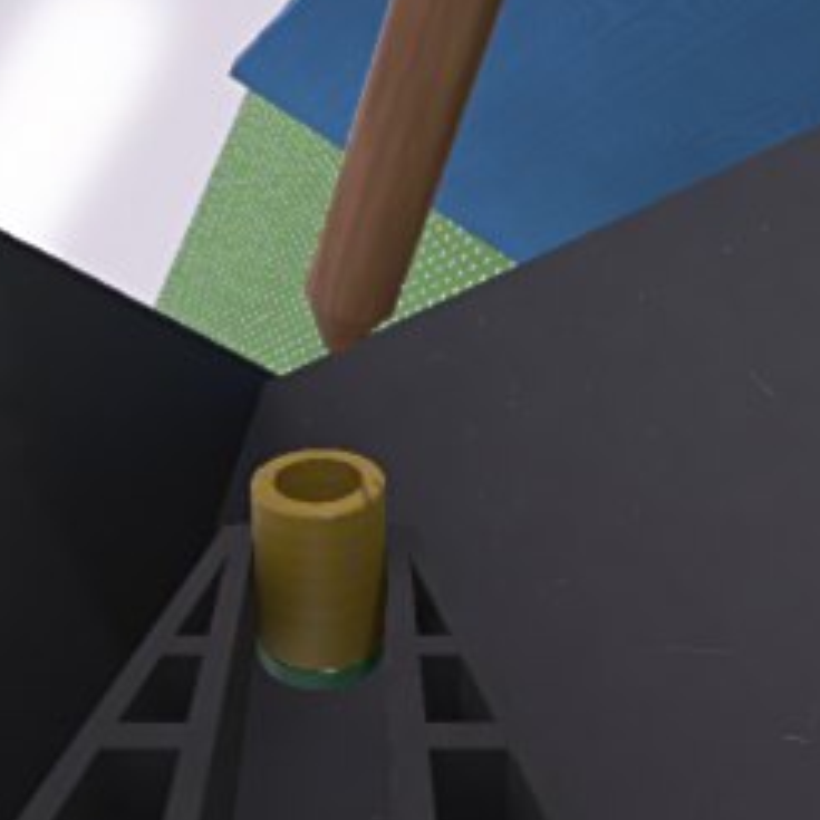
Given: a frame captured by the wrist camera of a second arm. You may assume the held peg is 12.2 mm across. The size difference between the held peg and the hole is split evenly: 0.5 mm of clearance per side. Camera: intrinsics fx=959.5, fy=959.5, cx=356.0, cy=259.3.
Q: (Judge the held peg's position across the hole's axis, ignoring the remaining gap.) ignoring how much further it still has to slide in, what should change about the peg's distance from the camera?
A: make it farther
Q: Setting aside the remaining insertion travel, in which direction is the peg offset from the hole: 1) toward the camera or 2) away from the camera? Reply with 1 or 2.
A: 1
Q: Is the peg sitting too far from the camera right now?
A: No
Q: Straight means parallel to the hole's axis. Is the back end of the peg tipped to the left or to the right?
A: right
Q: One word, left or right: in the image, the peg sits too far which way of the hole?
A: right
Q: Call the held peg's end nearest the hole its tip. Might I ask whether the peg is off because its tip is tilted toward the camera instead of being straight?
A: No
